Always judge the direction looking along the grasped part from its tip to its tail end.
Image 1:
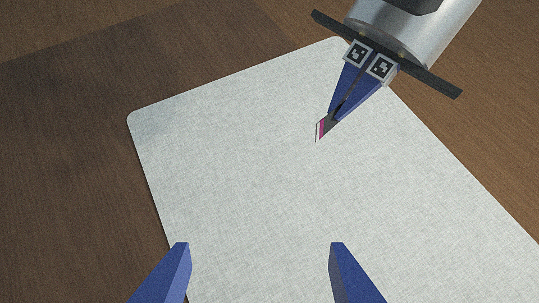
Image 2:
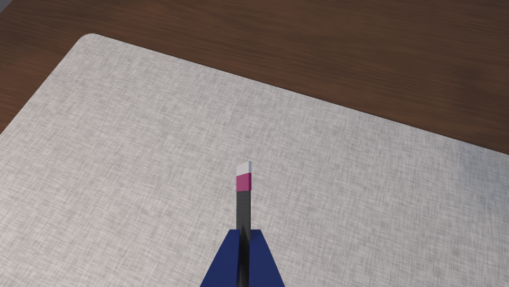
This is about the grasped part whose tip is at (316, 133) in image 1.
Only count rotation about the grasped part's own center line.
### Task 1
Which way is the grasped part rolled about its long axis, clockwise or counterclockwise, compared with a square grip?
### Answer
counterclockwise
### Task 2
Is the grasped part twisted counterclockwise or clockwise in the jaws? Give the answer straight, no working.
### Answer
counterclockwise
